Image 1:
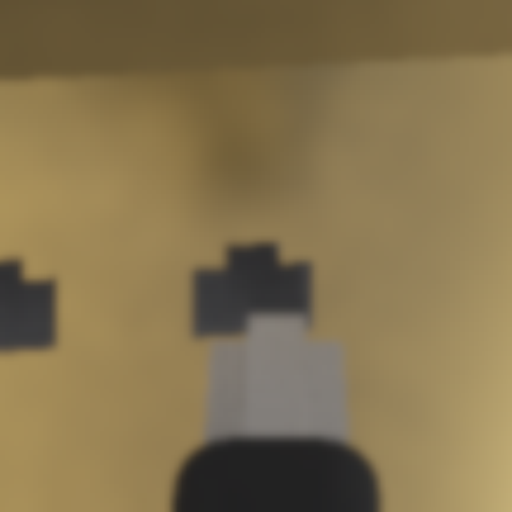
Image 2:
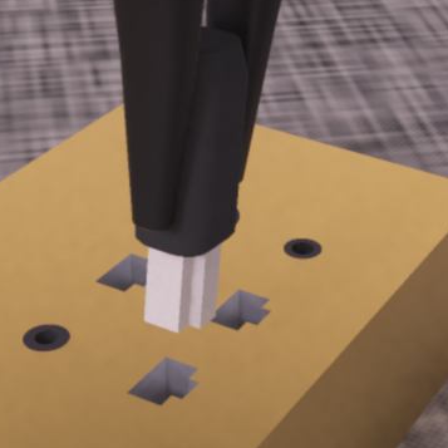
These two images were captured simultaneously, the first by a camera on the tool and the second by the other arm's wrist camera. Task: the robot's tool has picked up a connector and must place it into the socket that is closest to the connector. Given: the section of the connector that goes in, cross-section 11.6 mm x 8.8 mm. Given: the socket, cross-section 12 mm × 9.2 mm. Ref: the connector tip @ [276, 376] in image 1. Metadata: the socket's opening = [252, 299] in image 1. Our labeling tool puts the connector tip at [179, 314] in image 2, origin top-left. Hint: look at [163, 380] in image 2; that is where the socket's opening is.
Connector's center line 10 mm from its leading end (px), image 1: [276, 466]
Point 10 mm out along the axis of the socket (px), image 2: [162, 334]
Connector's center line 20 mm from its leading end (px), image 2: [187, 207]
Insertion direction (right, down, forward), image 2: [-0.06, 0.89, 0.46]
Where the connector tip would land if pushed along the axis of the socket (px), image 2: [180, 389]
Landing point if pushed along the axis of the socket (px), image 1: [258, 259]

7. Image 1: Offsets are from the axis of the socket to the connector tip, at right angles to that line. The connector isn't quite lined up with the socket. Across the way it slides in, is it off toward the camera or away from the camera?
toward

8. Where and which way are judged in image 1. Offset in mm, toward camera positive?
3.9 mm

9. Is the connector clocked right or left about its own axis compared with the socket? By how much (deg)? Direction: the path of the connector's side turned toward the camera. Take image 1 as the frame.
0°

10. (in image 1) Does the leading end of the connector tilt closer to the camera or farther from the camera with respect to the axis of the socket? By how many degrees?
2° farther

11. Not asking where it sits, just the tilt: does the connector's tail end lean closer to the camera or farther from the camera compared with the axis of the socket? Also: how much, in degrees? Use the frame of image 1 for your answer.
2° closer

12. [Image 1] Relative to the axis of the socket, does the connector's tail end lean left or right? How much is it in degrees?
7° left

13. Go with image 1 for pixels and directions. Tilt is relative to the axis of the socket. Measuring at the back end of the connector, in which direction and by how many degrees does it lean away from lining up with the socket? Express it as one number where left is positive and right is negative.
+7°

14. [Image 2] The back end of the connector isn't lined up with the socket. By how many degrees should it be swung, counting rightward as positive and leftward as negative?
-4°

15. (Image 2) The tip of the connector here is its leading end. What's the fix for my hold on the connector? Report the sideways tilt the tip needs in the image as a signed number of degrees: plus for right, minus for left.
4°

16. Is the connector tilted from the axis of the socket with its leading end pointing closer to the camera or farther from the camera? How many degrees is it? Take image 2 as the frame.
5° closer

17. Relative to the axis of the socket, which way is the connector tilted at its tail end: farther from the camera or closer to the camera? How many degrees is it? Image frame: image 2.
5° farther
